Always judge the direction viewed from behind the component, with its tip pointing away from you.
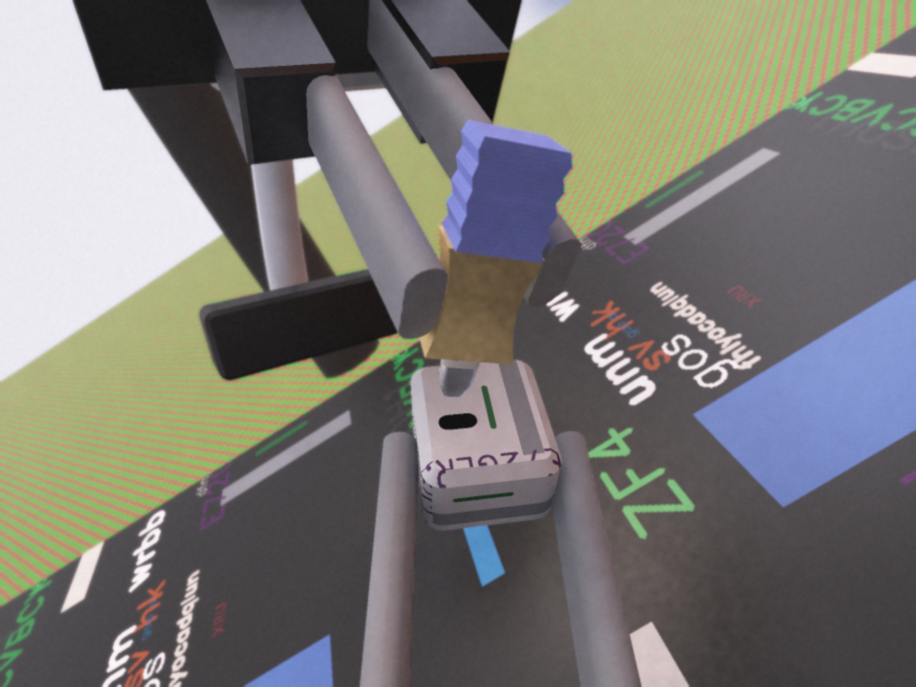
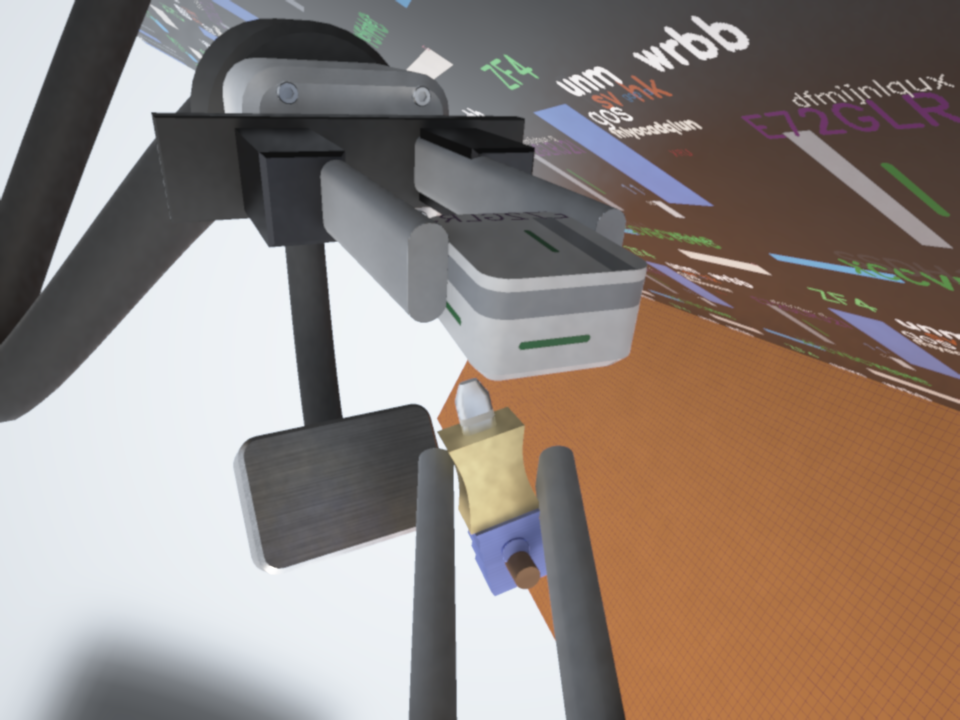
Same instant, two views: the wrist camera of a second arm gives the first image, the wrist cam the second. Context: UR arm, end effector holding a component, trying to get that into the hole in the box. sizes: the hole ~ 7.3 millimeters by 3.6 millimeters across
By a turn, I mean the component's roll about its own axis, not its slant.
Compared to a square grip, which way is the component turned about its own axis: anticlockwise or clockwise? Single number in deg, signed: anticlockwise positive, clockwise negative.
-15.3

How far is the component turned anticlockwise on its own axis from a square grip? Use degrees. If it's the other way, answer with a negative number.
-15.3
